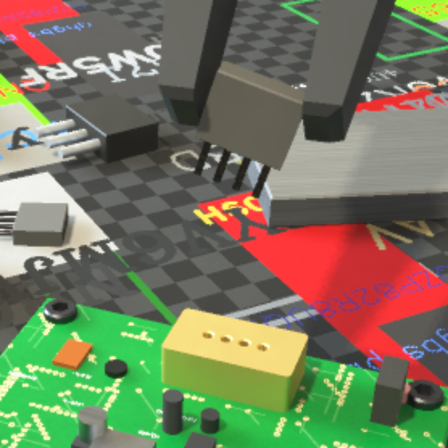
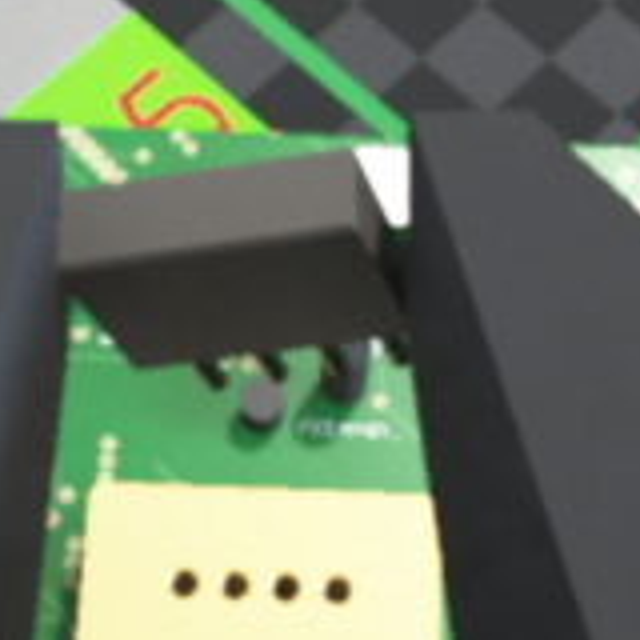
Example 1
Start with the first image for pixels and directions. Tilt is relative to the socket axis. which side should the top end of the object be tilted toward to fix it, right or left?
left
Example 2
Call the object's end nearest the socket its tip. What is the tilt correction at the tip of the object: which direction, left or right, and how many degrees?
Right, 15.3°
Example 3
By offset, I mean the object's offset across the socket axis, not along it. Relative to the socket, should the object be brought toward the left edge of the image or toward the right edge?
It should be brought toward the right edge.
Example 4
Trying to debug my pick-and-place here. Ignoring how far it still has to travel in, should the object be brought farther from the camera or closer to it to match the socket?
Farther
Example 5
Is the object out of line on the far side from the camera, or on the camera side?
On the camera side, 1.5 mm.
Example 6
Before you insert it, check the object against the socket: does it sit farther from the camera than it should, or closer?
Closer
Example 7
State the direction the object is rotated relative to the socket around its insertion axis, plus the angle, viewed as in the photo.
counterclockwise, 3.5°
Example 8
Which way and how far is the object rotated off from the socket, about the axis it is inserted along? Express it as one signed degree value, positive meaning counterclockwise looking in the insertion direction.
+3.5°
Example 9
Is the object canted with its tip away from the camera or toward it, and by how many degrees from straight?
Tip away from the camera, 4.1°
